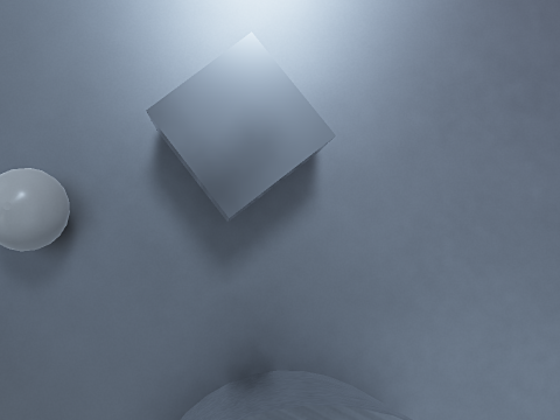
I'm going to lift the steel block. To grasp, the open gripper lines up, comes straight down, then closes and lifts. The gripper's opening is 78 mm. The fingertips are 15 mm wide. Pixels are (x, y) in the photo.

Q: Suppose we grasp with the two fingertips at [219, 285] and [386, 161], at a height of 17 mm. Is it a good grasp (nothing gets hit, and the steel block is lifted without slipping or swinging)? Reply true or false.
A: false
